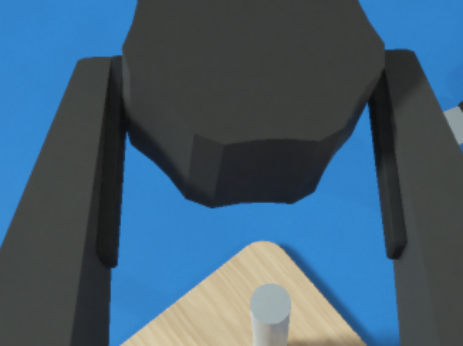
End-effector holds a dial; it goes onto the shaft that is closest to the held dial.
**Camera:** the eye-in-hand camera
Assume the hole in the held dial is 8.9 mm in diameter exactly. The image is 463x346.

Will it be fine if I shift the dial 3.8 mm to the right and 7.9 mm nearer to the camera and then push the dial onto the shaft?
Not yet. Tilt the dial's top 9 degrees to the left and 3 degrees nearer to the camera, pivoting on its bottom. Then make that move, and push it straight on.
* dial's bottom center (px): (239, 108)
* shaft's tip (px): (270, 303)
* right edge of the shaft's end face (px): (291, 302)
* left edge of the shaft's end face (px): (250, 304)
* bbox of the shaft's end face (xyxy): [250, 283, 291, 324]
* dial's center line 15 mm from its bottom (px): (254, 38)
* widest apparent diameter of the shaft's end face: 41 px
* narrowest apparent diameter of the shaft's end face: 41 px
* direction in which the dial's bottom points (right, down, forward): [-0.14, 0.51, 0.85]
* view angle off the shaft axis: 14 degrees
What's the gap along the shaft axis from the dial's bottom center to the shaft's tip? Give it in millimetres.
Hard to tell when looking along the axis: about 65 to 82 mm. A look from the side would help.
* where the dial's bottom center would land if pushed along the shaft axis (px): (251, 267)
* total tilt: 9 degrees
